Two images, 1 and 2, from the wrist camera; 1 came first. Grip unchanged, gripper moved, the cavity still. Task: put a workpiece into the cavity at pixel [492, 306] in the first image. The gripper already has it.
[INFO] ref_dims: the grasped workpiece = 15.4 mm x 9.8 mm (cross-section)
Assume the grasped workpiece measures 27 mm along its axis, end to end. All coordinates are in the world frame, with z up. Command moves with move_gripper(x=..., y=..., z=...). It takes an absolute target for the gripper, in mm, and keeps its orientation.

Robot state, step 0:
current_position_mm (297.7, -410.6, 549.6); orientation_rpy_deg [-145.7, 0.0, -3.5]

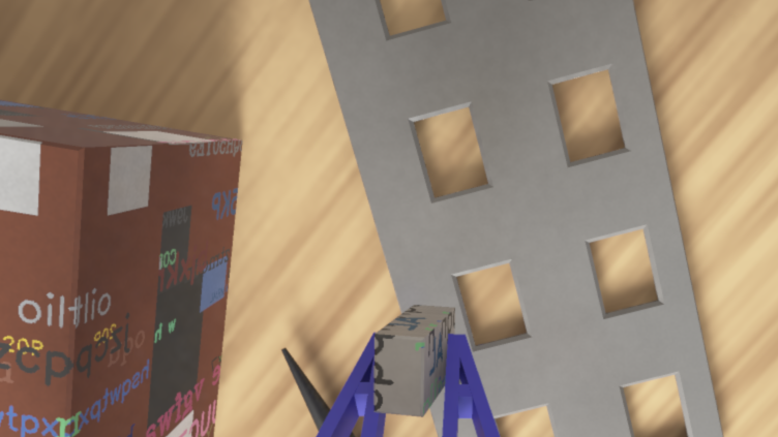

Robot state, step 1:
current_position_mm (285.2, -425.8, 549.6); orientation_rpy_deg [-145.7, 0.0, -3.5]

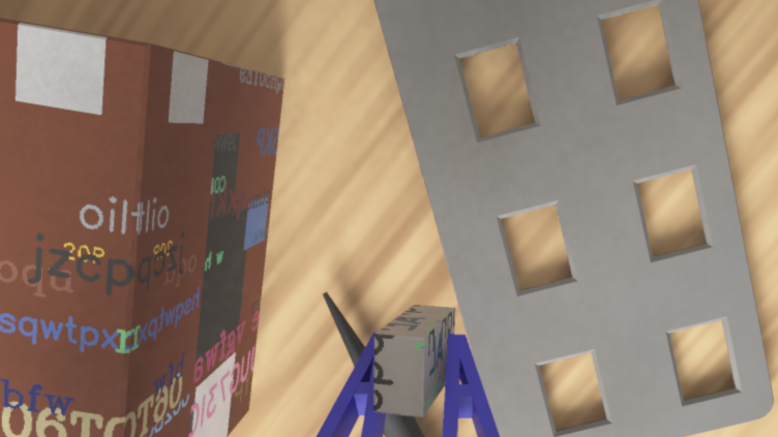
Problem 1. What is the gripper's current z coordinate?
549.6

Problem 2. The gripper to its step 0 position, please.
move_gripper(x=297.7, y=-410.6, z=549.6)
